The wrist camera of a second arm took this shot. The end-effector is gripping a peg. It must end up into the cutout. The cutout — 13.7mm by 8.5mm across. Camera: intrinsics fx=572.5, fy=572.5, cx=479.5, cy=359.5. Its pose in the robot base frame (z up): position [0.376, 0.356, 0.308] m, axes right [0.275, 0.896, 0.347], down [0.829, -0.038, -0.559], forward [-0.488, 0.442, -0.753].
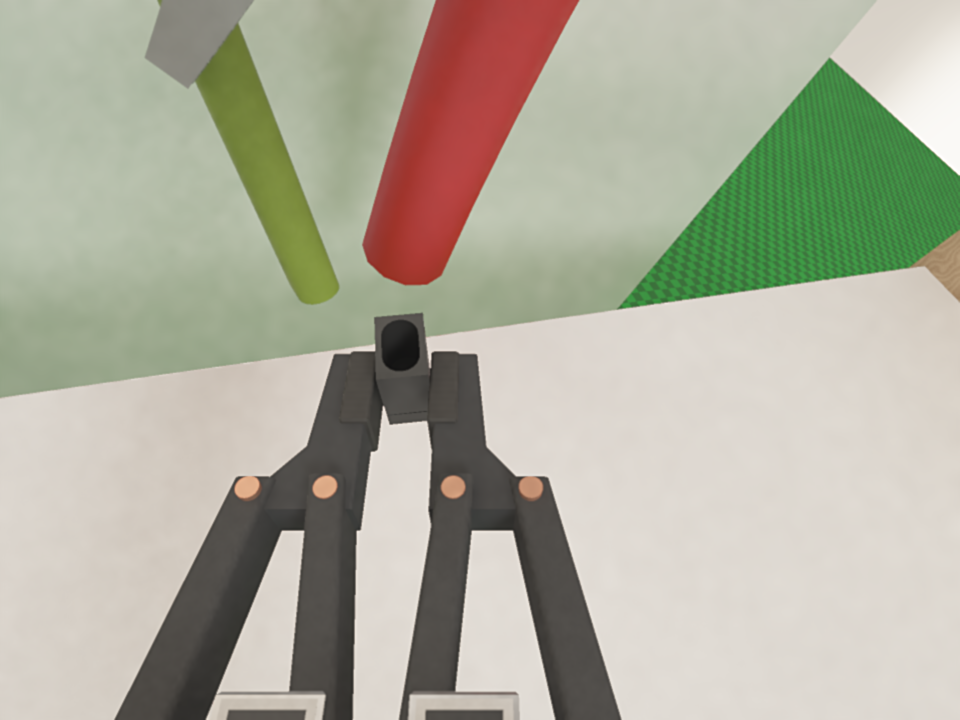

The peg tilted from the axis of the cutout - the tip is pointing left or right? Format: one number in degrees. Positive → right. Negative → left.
3
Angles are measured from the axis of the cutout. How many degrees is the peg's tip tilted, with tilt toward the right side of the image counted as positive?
3°
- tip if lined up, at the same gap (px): x=386, y=277
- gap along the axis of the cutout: 24 mm
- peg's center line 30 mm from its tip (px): x=246, y=124
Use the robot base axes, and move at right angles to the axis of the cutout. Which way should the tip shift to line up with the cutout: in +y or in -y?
+y
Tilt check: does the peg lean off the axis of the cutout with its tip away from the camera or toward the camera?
toward
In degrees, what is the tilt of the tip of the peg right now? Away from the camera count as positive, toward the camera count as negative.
-14°
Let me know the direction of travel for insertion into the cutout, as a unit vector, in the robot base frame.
[0.00, 0.35, -0.94]
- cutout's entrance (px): x=400, y=344
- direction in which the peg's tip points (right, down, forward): [0.12, 0.68, 0.73]
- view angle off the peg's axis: 55 deg
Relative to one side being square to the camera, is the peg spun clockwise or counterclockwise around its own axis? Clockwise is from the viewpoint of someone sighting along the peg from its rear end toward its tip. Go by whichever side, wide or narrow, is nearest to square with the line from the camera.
counterclockwise
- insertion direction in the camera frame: [-0.01, 0.51, 0.86]
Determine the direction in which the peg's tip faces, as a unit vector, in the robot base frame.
[0.24, 0.40, -0.88]
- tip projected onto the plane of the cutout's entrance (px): x=339, y=350
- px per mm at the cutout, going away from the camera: 3.8
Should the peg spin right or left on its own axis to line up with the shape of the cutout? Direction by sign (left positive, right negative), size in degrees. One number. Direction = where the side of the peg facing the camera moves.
25
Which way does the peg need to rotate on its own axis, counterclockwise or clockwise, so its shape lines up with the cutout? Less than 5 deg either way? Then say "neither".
clockwise
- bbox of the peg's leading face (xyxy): [288, 263, 339, 304]
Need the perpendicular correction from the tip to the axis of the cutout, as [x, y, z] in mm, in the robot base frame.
[2.1, 12.4, 4.6]
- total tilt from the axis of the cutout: 14 deg
